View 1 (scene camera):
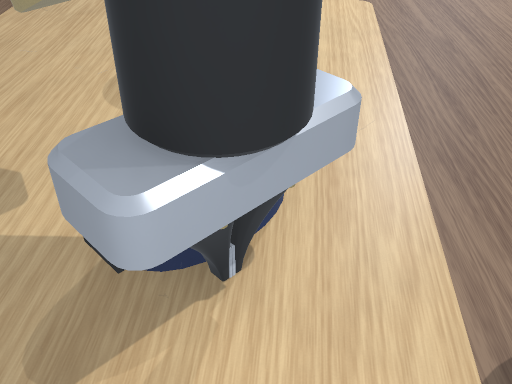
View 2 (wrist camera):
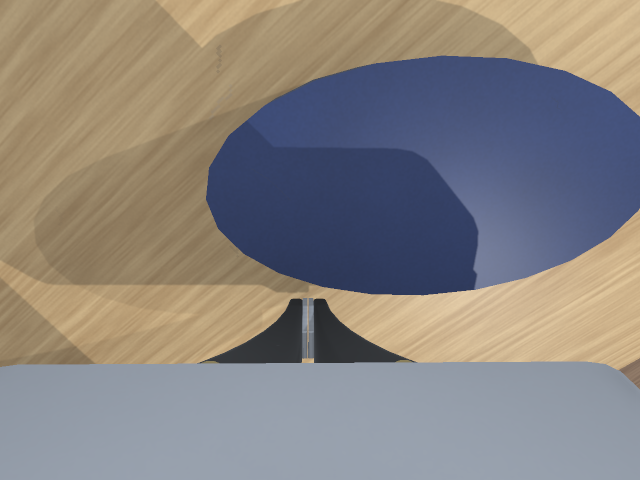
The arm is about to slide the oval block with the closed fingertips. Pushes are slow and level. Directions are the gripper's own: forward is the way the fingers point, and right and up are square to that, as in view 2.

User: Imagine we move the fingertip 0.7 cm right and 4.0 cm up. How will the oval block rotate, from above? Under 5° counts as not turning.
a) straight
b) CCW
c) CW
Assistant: c
